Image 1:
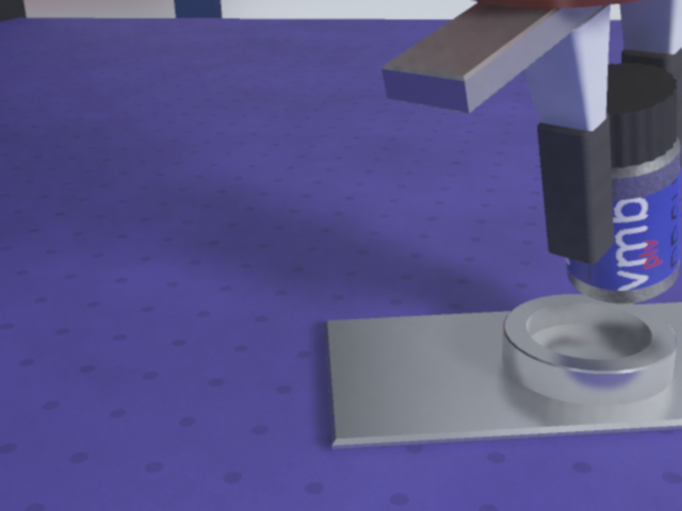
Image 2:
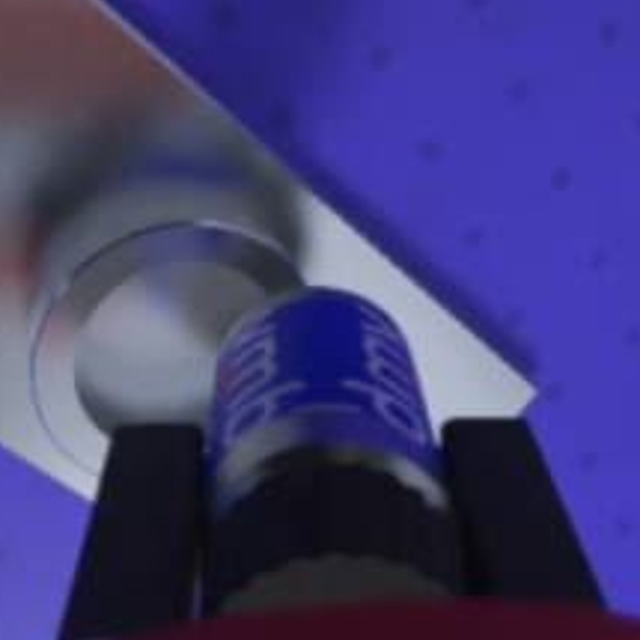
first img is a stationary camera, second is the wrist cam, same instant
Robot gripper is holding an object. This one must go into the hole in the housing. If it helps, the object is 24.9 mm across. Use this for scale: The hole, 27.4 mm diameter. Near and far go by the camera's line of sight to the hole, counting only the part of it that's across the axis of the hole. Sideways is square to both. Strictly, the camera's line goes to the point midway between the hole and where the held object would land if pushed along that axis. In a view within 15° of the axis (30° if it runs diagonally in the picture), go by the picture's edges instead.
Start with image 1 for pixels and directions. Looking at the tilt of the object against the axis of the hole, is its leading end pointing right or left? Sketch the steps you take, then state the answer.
Leading end at [622, 275]
30 mm back along its center line: [618, 164]
If it were straight, that would be at [634, 151]
The difference has a component of 14.9 px left
At about 4.81 px/mm, that's 14.9 / 4.81 = 3.1 mm
Its tail end leans asin(3.1 / 30) = 6° that way, so its leading end points right
So: Right
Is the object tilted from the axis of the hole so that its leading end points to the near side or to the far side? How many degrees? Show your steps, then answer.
If it were straight, the object would be seen about 67° from end-on
It's seen about 52° from end-on
Its tail end leans 67 - 52 = 15° to the near side, so its leading end points to the far side
So: 15° to the far side
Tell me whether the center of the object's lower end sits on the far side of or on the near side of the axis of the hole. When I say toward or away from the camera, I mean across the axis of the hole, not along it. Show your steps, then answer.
Image 1: leading end at [622, 275], hole at [588, 329]
Image 2: leading end at [314, 369], hole at [182, 360]
Let g be the gap along the axis, d the offset away from image 1's camera, and s the offset to the right in image 1
s ≈ 6.3 mm
In image 1 it looks 13.2 mm out along the axis: 0.89 g + 0.45 d - 0.01 s = 13.2
In image 2 it looks 14.9 mm across the axis (right is positive): 0.99 d + 0.14 s = 14.9
Solving: g = 7.7 mm, d = 14.2 mm
So: Far side
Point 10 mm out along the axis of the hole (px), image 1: [591, 289]
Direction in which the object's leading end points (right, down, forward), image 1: [0.20, 0.81, 0.55]
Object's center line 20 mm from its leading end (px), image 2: [322, 465]
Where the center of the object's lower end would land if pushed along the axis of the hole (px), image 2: [297, 341]
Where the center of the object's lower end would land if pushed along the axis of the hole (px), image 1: [619, 305]
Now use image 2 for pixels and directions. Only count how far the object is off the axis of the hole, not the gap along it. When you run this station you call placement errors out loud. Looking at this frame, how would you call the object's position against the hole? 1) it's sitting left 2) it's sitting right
2
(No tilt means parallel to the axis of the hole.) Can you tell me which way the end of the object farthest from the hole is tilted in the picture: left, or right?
Left
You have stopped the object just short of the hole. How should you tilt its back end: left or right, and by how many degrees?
Right, 14°
